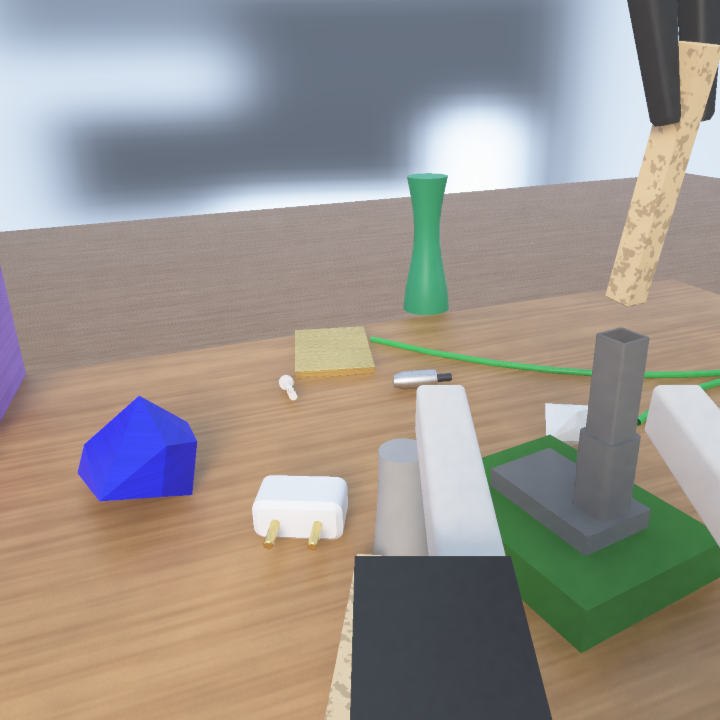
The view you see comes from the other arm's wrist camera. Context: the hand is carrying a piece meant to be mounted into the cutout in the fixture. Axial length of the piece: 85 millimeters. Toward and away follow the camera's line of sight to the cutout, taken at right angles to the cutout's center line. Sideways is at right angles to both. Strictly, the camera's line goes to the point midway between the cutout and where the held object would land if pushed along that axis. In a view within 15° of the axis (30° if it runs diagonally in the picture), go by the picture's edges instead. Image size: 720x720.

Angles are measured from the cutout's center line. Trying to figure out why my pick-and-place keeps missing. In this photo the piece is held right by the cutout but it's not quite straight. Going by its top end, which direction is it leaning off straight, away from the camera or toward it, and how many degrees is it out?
Toward the camera, 3°
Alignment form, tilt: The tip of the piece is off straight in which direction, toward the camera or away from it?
The tip is off straight by 3° away from the camera.
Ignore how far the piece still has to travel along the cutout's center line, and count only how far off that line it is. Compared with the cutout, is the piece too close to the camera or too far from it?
Too far
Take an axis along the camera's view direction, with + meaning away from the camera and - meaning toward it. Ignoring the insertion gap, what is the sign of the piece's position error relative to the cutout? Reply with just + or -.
+
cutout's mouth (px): (622, 335)
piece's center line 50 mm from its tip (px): (665, 160)
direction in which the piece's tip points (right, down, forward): [-0.09, 0.88, 0.47]
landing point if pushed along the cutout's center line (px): (620, 333)
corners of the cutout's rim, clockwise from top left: (600, 334), (621, 328), (645, 337), (624, 343)
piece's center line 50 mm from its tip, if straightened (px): (643, 157)
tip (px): (625, 300)
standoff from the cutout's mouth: 12.7 mm
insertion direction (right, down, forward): [0.02, 0.92, 0.39]
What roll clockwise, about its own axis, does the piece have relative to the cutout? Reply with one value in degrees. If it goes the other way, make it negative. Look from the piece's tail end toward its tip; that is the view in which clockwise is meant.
-2
